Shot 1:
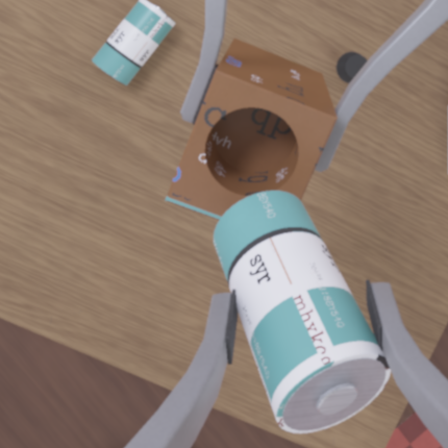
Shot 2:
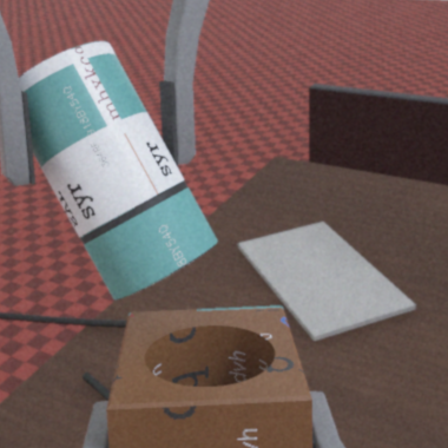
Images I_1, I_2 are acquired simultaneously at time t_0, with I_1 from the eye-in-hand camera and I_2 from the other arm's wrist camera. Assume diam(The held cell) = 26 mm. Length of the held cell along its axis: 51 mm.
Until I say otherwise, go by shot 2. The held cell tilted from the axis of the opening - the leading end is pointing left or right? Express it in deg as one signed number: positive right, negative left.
26

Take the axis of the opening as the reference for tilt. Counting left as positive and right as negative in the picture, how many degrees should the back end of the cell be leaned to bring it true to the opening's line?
-26°

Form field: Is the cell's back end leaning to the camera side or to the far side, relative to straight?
The back end leans 13° to the far side.

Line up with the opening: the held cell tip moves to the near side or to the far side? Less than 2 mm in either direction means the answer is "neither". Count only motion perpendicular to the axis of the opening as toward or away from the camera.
Near side

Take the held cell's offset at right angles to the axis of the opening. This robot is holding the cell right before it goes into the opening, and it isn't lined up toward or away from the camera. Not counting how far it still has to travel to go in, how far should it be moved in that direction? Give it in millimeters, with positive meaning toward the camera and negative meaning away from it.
+14.7 mm
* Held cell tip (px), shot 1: (260, 226)
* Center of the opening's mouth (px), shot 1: (251, 152)
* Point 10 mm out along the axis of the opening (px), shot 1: (250, 164)
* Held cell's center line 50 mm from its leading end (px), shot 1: (335, 395)
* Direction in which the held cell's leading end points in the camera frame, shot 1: [-0.37, -0.54, 0.75]
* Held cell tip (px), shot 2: (166, 270)
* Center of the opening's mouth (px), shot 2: (209, 353)
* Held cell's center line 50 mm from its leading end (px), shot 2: (56, 71)
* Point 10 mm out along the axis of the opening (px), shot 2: (208, 307)
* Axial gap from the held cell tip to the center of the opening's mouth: 0.0129 m
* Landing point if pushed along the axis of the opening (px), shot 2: (169, 325)
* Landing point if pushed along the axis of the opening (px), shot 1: (261, 207)

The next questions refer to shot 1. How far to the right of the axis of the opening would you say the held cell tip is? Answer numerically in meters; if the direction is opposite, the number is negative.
0.0045

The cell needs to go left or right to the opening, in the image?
Left
